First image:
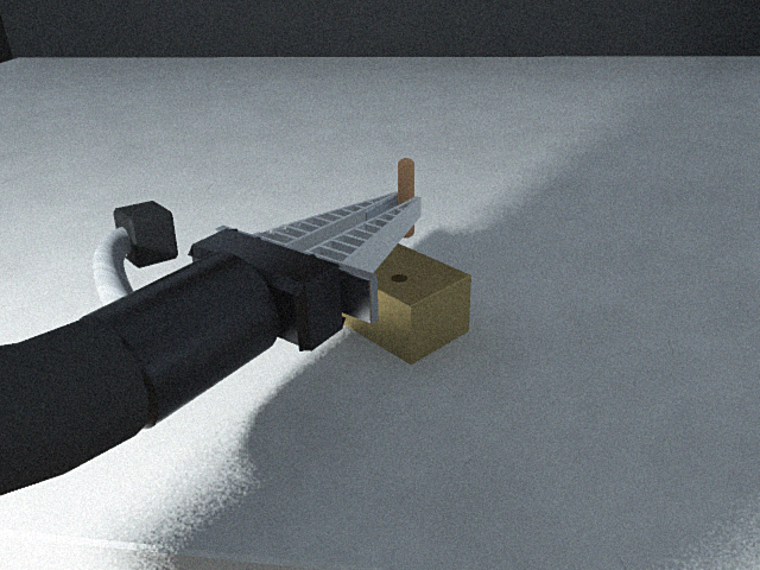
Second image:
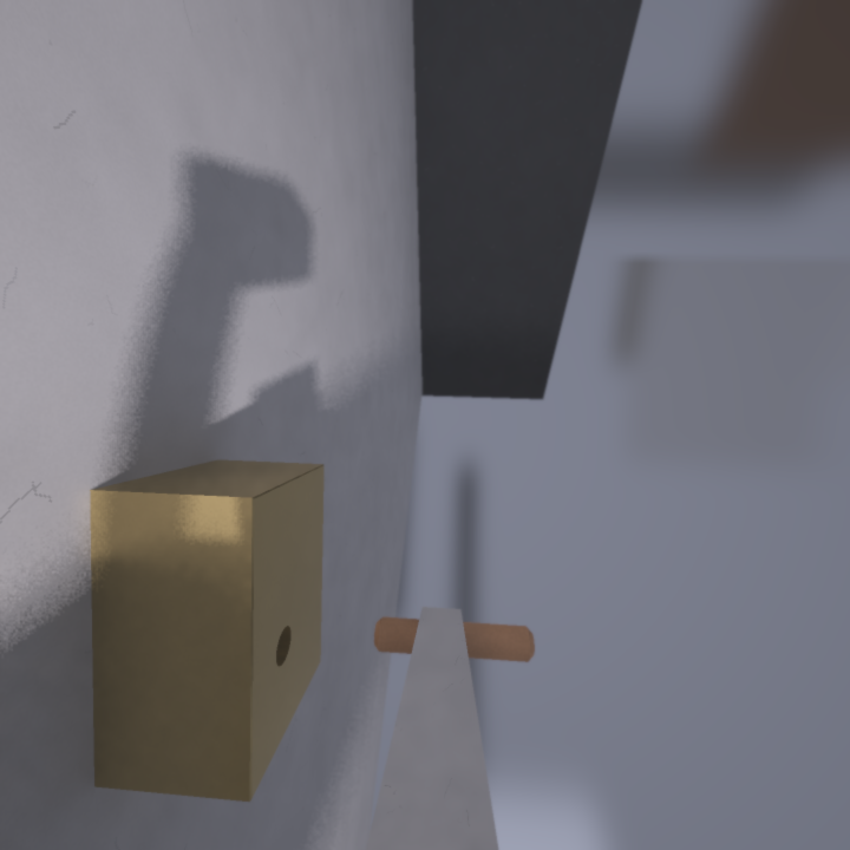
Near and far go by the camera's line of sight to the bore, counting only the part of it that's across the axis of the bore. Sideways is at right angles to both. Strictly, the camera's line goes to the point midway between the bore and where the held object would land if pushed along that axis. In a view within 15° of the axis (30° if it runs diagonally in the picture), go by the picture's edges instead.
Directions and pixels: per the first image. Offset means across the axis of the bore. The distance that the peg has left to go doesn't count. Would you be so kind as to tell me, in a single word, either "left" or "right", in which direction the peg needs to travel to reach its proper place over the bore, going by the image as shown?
left
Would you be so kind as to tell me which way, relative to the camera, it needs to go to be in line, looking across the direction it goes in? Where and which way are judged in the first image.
Toward the camera
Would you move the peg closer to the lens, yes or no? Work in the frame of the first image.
Yes
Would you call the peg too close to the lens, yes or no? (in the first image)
No
